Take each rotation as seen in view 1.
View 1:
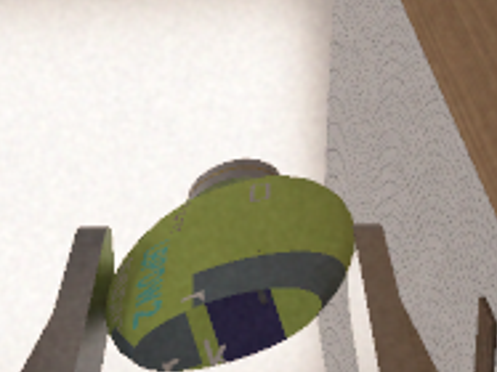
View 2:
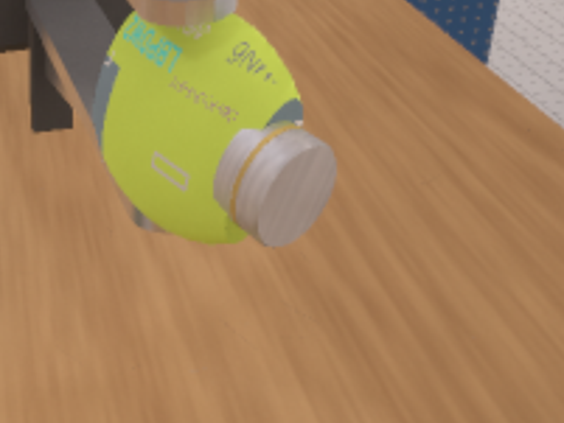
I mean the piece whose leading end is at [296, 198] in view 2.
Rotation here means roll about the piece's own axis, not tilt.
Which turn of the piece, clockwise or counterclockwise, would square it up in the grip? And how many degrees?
17° clockwise
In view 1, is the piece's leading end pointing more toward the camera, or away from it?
Away
